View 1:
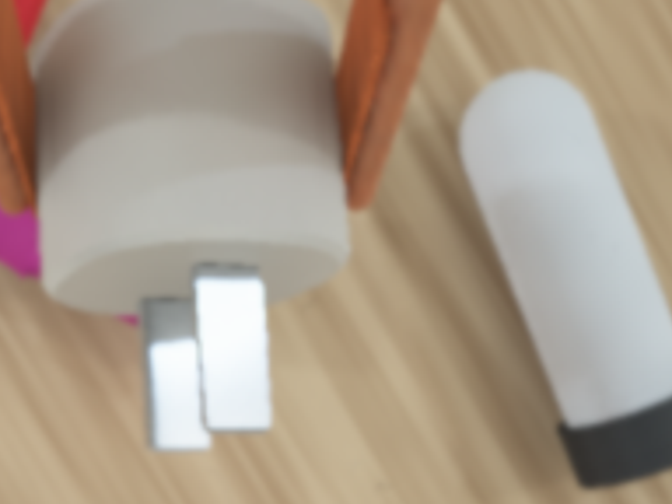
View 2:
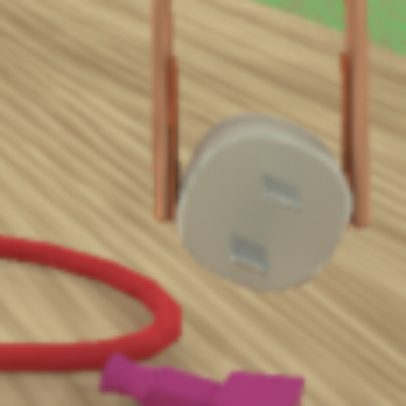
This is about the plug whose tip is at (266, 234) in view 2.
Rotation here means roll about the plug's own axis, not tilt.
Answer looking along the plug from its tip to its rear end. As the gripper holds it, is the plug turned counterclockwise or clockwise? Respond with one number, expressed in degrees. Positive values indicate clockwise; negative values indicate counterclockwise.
25
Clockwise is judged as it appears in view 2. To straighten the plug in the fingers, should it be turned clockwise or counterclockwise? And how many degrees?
counterclockwise, 25°
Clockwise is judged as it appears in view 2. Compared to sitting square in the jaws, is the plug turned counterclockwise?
no
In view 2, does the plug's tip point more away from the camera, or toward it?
toward
